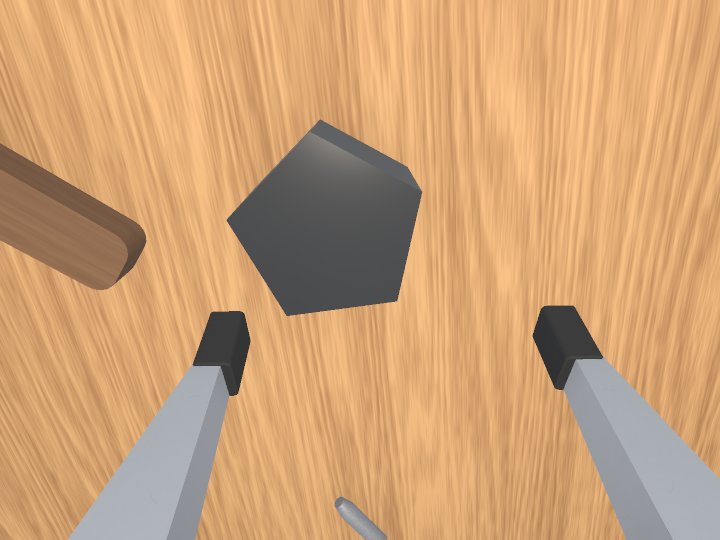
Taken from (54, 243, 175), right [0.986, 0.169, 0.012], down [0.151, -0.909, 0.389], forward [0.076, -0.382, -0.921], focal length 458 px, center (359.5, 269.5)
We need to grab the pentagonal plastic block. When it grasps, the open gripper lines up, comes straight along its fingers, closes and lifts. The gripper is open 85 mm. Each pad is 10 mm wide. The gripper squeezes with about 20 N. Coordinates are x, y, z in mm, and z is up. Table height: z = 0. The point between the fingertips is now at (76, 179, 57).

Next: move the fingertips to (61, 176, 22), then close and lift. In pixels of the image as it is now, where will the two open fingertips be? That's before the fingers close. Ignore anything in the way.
(225, 279) and (459, 275)

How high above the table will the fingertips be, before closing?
22 mm

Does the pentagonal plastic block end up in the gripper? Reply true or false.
true

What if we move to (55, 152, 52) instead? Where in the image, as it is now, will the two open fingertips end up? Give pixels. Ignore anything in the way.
(180, 381) and (443, 376)

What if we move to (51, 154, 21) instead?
(198, 325) and (420, 321)

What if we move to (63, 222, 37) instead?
(231, 159) and (517, 155)

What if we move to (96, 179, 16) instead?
(325, 279) and (548, 276)
